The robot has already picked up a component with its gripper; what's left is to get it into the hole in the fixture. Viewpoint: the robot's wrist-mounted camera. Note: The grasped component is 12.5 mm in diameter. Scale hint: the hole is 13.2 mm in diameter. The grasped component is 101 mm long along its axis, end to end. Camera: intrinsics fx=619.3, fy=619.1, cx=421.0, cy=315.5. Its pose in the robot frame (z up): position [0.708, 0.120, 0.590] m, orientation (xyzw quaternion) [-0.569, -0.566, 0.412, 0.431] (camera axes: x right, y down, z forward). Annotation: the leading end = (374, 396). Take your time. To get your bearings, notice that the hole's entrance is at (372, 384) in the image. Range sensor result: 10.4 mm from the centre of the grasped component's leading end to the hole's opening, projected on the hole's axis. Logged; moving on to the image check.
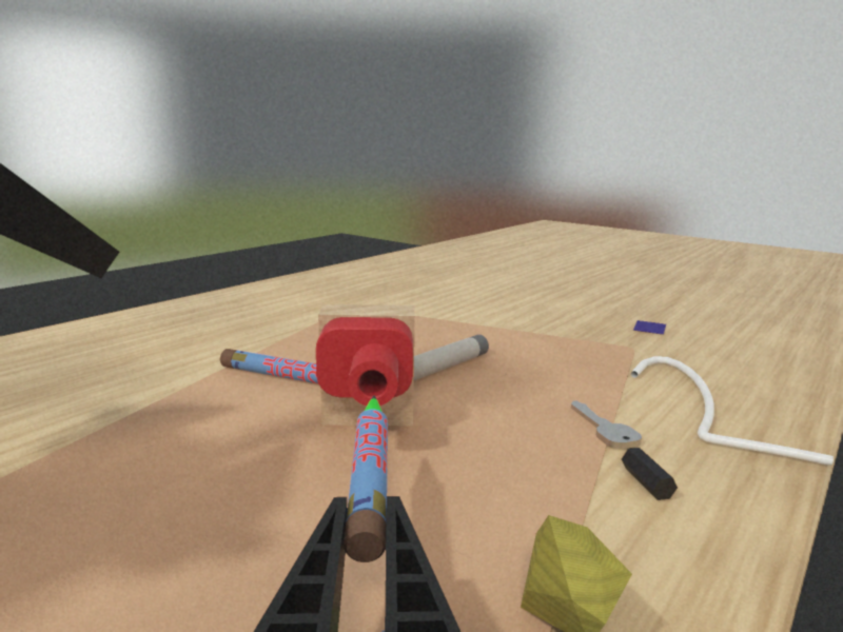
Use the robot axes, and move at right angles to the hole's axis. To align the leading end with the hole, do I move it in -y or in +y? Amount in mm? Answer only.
1 mm -y

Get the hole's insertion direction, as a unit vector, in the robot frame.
[-1.00, 0.00, 0.00]

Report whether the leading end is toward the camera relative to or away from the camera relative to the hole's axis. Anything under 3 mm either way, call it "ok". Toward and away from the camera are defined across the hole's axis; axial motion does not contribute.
ok

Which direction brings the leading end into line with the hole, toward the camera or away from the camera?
toward

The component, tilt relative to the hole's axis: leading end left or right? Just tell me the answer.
left

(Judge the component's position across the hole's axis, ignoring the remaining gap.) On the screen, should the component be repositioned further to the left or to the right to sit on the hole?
It should be repositioned further to the left.

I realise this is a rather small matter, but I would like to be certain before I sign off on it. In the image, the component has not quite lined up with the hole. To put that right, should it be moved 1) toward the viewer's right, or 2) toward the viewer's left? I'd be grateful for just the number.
2

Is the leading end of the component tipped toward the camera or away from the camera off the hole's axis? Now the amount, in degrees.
1.0° toward
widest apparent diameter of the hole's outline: 29 px
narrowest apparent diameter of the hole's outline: 26 px
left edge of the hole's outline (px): (358, 382)
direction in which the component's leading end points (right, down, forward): [-0.05, -0.31, 0.95]
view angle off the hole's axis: 23.4°
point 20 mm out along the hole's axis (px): (370, 402)
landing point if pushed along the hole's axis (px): (375, 387)
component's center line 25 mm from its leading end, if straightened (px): (370, 422)
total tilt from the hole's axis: 1.9°
